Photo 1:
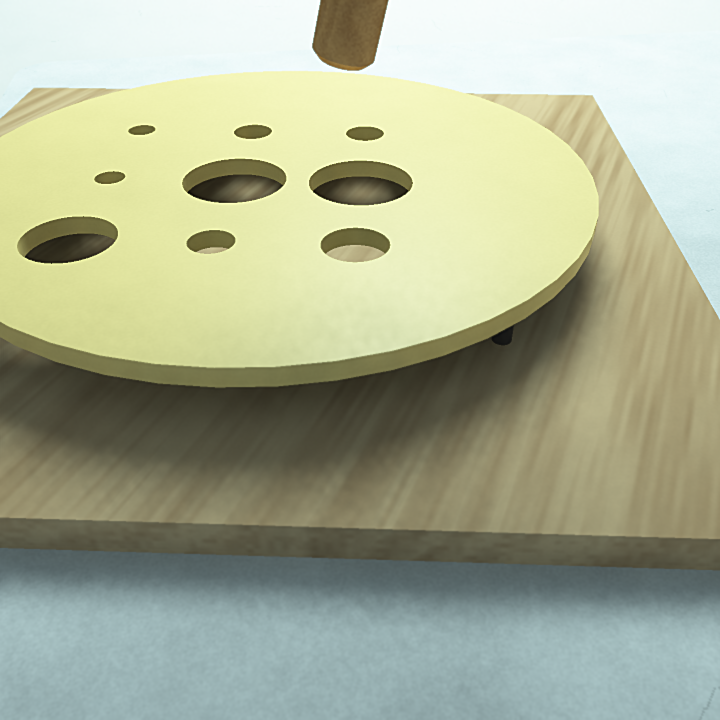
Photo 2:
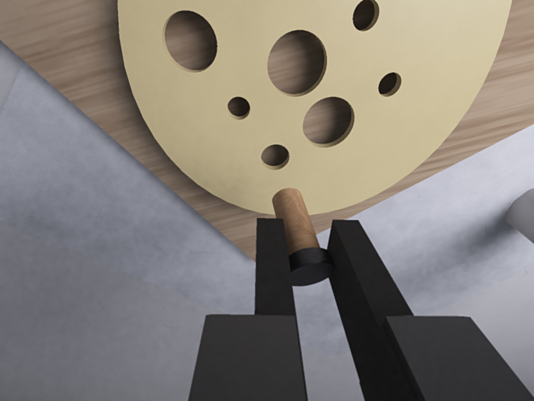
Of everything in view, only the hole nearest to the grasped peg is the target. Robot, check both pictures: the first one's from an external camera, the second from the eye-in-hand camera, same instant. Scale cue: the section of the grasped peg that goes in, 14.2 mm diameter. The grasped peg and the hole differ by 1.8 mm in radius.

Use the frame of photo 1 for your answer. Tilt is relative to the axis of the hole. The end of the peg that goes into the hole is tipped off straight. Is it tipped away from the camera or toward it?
away
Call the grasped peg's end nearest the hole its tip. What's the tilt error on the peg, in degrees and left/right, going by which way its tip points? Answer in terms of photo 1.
13° left
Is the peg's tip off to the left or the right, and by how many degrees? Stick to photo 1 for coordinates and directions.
The left, 13°
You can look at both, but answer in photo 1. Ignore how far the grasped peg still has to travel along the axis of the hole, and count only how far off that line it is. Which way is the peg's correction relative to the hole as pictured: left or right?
Right
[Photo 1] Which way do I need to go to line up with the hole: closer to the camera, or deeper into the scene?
Closer to the camera.
